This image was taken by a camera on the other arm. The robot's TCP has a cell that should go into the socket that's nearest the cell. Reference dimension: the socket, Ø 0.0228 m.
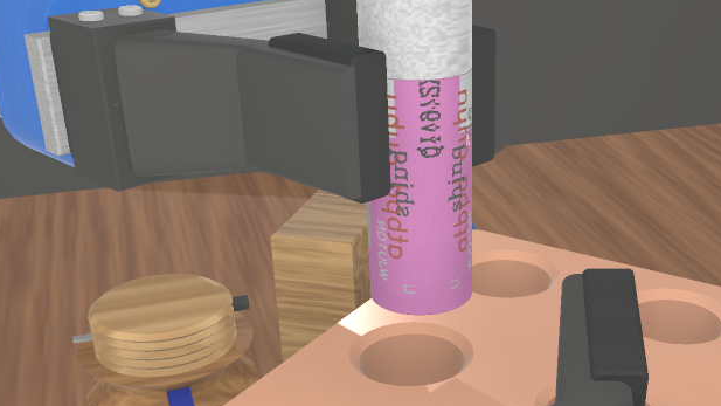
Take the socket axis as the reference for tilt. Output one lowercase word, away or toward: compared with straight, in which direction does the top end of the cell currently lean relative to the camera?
away
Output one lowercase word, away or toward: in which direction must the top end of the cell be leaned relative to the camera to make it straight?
toward
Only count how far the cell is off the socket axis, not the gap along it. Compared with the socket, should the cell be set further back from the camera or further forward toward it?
Further back
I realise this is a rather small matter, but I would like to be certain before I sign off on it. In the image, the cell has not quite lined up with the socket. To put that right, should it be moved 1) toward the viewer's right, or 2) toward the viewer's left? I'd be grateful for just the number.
2
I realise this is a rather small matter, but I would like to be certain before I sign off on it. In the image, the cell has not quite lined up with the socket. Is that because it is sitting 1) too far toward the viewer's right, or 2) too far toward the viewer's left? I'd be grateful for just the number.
1
